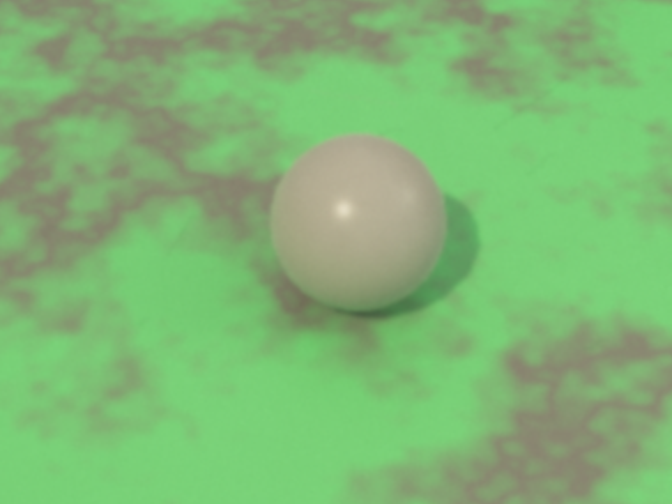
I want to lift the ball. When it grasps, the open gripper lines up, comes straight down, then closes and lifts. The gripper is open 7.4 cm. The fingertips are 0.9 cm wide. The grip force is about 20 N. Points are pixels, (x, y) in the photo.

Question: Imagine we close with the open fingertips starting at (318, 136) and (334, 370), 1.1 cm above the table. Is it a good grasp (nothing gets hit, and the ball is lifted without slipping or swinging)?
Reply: Yes
